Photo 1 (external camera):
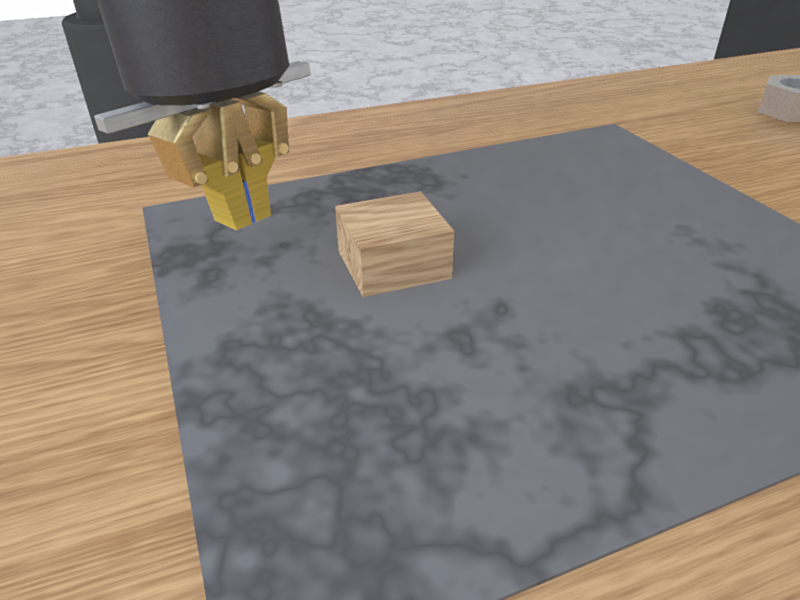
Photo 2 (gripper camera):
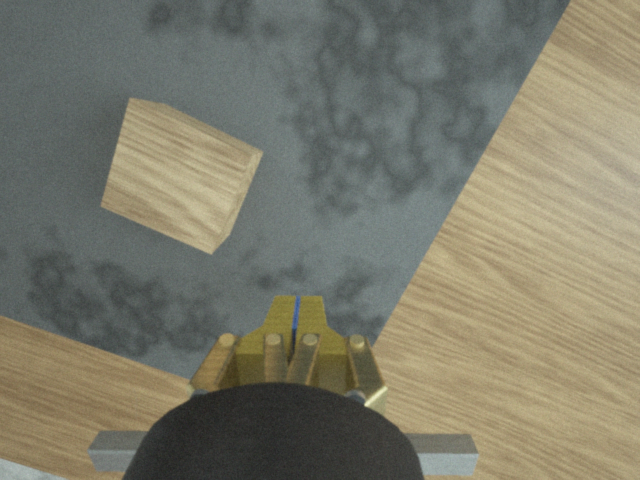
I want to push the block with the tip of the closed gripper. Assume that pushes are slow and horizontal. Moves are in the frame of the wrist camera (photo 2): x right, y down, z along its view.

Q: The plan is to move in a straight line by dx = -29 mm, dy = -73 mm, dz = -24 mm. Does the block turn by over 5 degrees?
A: Yes.

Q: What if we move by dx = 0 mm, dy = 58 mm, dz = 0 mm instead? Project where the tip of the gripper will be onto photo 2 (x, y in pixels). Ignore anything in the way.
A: [299, 452]

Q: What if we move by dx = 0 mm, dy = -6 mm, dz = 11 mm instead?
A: [300, 295]
